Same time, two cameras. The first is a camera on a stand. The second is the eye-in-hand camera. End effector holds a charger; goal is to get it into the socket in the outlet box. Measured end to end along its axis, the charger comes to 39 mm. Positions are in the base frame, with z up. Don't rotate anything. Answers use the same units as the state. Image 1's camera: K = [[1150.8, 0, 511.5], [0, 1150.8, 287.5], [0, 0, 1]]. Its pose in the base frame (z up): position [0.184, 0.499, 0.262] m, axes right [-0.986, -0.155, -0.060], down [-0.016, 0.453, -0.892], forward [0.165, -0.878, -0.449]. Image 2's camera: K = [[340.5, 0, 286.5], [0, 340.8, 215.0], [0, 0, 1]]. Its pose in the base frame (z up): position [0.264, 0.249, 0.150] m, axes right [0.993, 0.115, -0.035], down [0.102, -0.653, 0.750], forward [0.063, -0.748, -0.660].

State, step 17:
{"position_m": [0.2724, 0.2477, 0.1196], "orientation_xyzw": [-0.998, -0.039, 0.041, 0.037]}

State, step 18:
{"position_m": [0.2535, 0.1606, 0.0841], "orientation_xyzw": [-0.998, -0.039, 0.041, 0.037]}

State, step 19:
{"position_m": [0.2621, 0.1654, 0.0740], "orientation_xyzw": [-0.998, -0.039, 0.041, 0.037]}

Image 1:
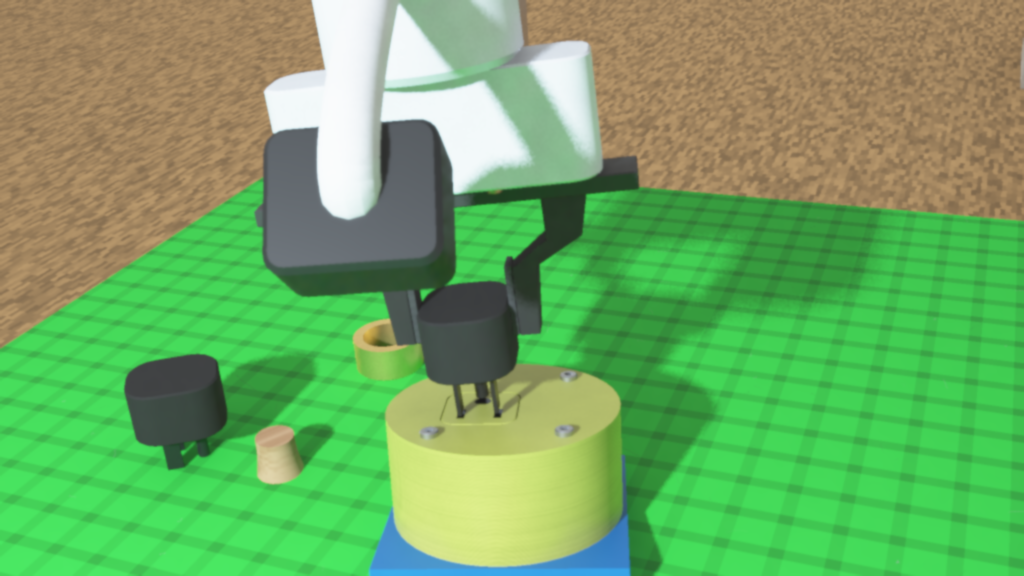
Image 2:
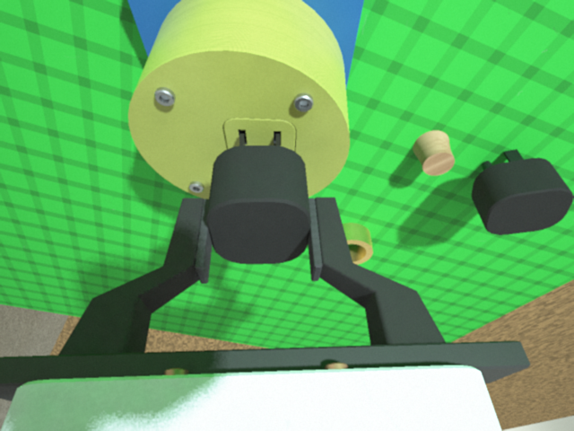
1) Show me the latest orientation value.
[-0.998, -0.039, 0.041, 0.037]

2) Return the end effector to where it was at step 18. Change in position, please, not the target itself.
[-0.0086, -0.0048, 0.0101]
